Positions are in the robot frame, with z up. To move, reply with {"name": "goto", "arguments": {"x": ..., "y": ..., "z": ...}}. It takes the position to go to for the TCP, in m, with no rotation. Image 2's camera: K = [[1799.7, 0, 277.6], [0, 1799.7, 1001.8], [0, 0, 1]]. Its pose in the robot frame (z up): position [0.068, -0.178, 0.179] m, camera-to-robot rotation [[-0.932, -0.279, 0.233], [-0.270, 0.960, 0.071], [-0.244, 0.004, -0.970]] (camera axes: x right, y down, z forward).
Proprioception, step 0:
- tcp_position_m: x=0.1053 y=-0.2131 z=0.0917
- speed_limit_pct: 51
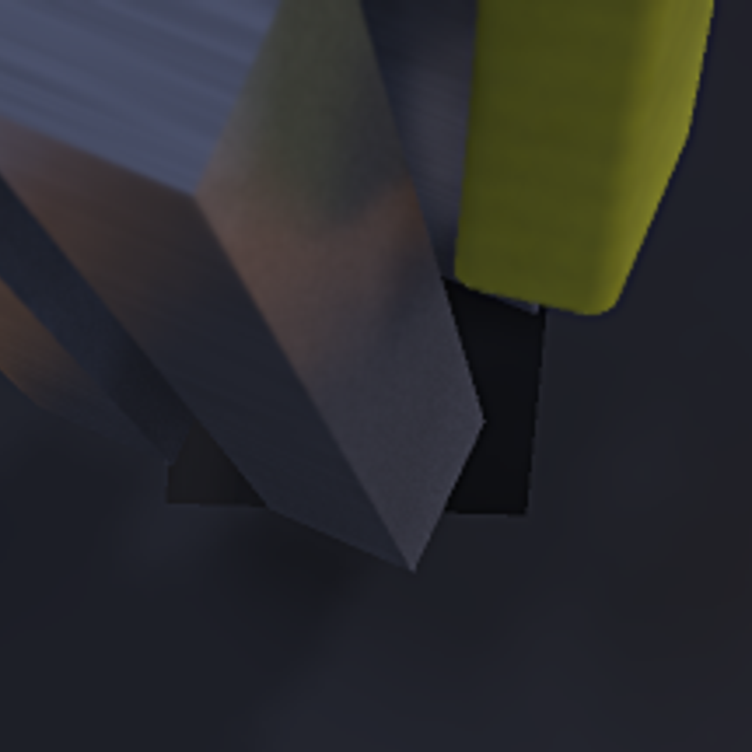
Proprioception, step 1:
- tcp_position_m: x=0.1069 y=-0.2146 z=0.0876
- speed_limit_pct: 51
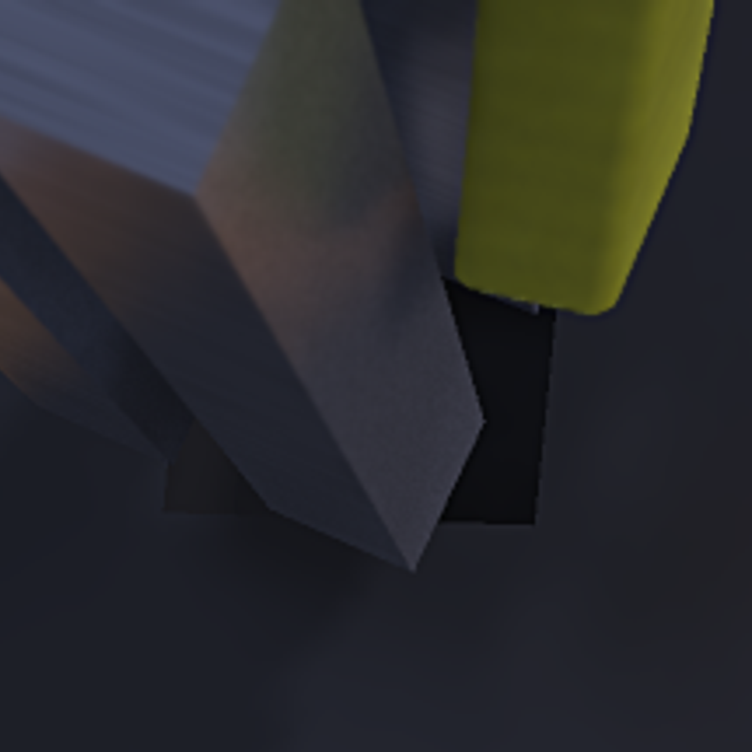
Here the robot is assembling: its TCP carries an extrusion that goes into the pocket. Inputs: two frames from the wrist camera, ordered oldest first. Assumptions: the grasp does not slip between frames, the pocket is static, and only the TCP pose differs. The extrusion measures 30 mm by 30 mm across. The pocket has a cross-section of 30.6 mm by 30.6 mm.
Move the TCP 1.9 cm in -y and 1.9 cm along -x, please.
{"name": "goto", "arguments": {"x": 0.0879, "y": -0.2336, "z": 0.0876}}
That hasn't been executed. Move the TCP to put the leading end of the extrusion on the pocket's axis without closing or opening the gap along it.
{"name": "goto", "arguments": {"x": 0.1087, "y": -0.2187, "z": 0.0876}}
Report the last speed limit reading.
51%
